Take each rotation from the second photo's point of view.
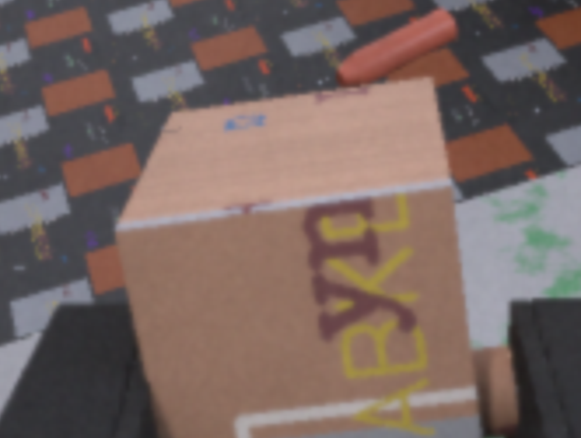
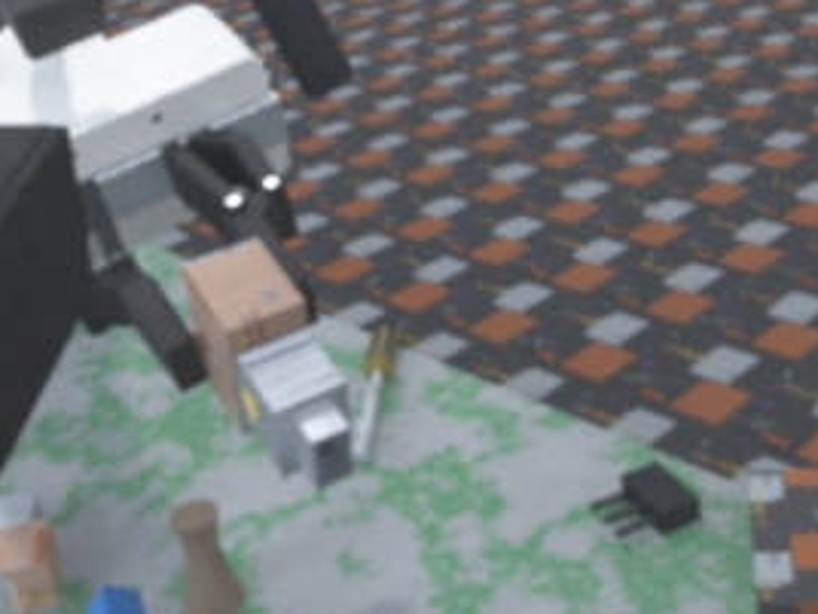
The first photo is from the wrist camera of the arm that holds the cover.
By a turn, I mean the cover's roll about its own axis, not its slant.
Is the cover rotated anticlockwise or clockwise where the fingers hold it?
clockwise
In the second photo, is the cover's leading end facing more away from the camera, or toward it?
toward
